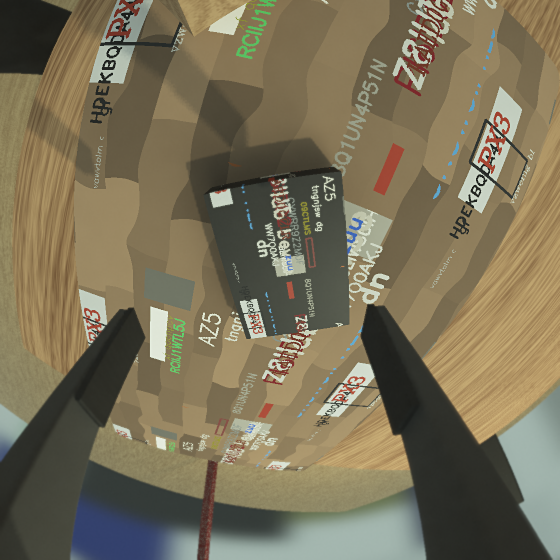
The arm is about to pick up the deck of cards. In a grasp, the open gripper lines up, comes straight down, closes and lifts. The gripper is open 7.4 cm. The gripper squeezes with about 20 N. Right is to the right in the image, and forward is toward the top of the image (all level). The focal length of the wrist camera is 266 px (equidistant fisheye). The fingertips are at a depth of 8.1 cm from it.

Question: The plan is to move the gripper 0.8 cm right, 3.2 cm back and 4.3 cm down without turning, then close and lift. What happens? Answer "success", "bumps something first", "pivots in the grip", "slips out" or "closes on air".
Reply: closes on air

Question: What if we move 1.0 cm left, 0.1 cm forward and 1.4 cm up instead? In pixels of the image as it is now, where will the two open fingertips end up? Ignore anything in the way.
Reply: [97, 346] and [340, 351]
